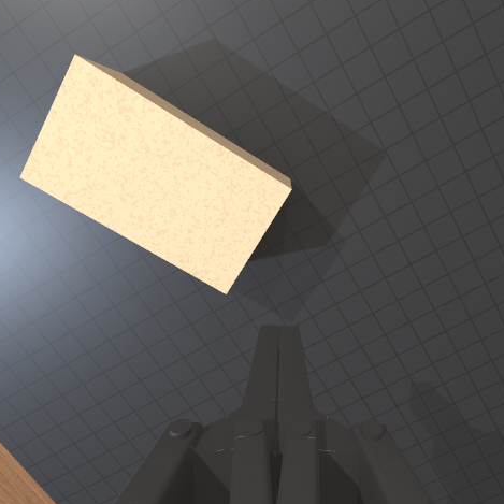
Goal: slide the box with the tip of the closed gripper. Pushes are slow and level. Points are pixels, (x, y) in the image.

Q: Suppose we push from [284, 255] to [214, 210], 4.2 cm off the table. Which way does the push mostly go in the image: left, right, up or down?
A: left

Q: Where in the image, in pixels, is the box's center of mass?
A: [171, 178]

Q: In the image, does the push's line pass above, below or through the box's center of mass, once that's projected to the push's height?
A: Through it

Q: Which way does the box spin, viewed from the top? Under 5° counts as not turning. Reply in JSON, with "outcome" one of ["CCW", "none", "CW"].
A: {"outcome": "none"}
